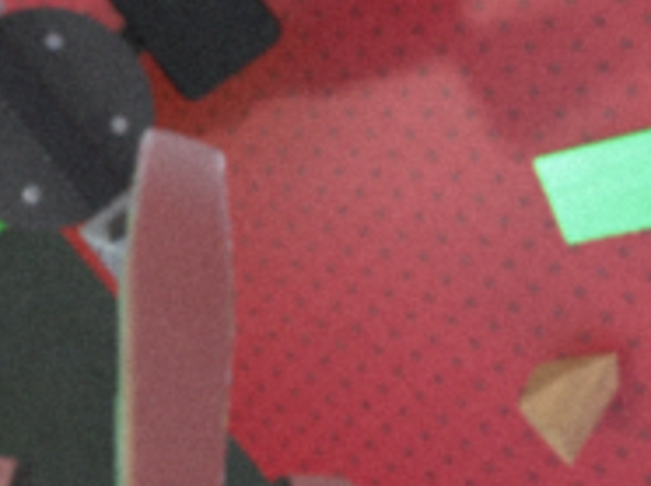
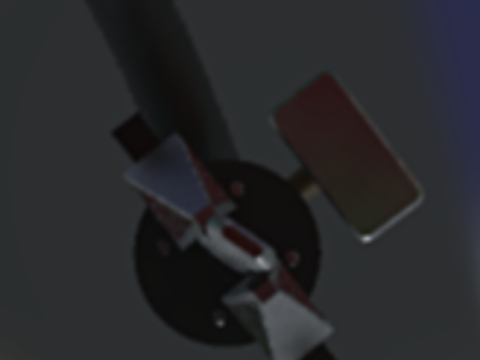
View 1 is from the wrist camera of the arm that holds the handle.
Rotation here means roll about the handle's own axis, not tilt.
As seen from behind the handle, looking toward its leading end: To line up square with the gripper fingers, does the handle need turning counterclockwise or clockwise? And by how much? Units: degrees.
17 deg counterclockwise
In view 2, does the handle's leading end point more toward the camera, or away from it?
toward
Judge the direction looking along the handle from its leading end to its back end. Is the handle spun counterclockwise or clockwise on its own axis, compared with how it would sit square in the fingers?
counterclockwise
